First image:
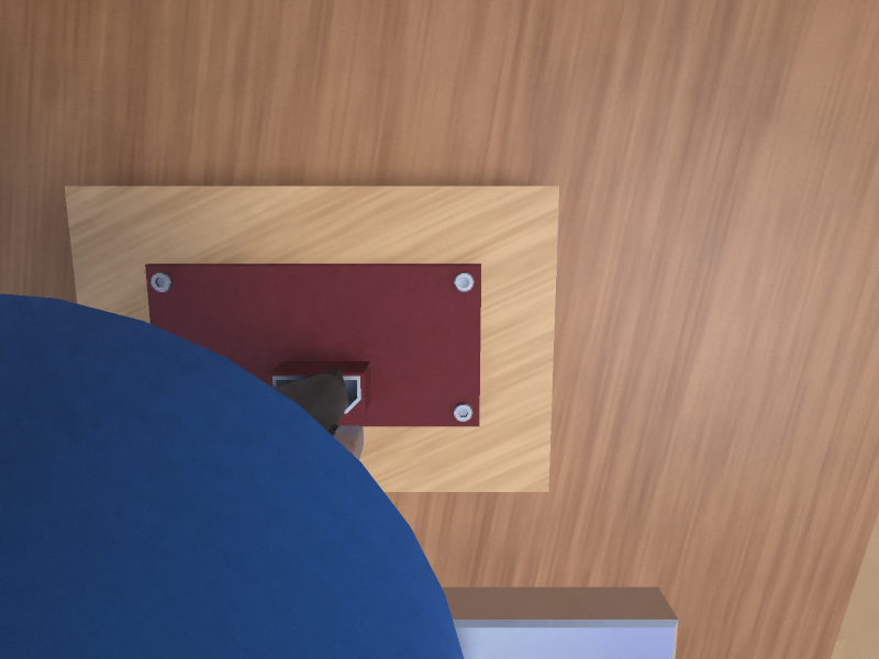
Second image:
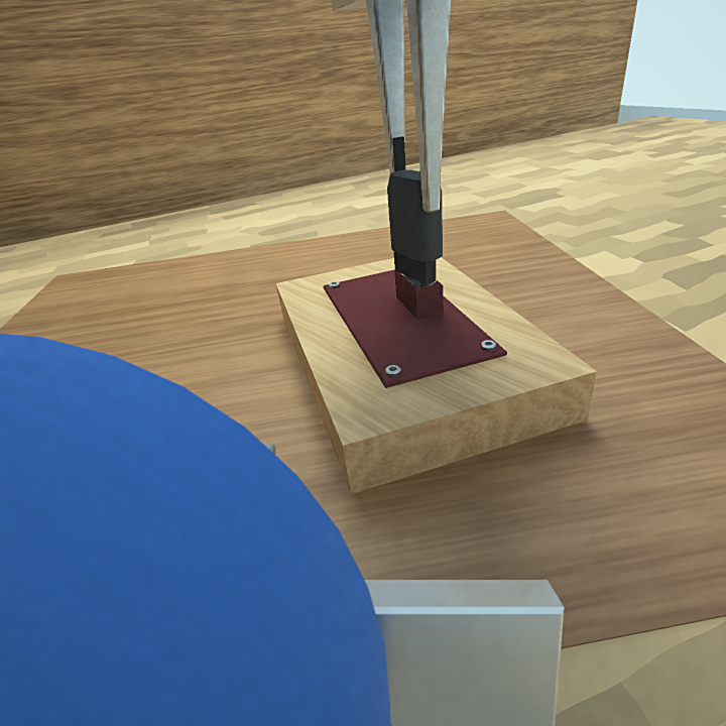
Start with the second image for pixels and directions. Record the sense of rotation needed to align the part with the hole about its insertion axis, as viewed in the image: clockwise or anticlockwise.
clockwise
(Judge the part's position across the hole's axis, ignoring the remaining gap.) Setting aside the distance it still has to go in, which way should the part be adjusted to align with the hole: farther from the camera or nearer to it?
Farther
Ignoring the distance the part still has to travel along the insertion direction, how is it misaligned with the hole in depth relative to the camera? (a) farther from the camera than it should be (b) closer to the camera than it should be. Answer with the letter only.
b
